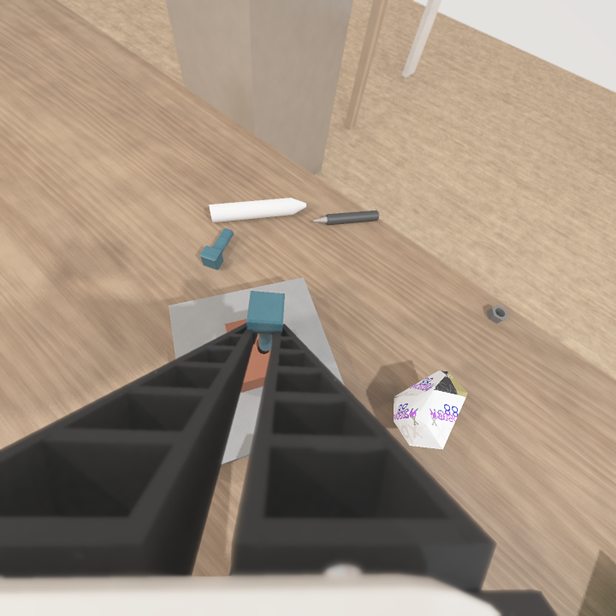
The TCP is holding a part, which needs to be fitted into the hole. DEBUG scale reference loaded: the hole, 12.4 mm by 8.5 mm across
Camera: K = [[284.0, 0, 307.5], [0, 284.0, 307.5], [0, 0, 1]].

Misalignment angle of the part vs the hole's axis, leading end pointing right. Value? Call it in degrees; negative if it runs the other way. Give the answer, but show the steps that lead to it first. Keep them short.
Leading end at [266, 342]
30 mm back along its center line: [266, 320]
If it were straight, that would be at [265, 321]
The difference has a component of 0.4 px right
At about 1.99 px/mm, that's 0.4 / 1.99 = 0.2 mm
Its top leans asin(0.2 / 30) = 0° that way
Answer: 0
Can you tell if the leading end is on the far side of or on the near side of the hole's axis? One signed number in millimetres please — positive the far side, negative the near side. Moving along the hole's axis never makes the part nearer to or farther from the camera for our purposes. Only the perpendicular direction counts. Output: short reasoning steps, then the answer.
Leading end at [266, 342], hole at [263, 345]
Gap along the axis ≈ 20.9 mm
Pushed straight in, it lands at [266, 353]
Its miss has a component of 8.3 px to the near side
Scale that way ≈ 1.42 px/mm
Offset = 8.3 / 1.42 = 5.8 mm
Answer: -5.8
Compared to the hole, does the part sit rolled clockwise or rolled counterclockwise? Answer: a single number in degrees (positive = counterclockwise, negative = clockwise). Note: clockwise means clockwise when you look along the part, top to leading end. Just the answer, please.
-20
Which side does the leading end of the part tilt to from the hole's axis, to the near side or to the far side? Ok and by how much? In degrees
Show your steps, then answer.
Leading end at [266, 342]
30 mm back along its center line: [266, 320]
If it were straight, that would be at [265, 321]
The difference has a component of 0.2 px to the far side
At about 1.78 px/mm, that's 0.2 / 1.78 = 0.1 mm
Its top leans asin(0.1 / 30) = 0° that way
Answer: 0°
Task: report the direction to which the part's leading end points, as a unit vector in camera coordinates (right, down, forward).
[-0.13, 0.47, 0.87]
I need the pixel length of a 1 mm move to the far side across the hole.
1.4
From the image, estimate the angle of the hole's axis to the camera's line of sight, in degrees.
20
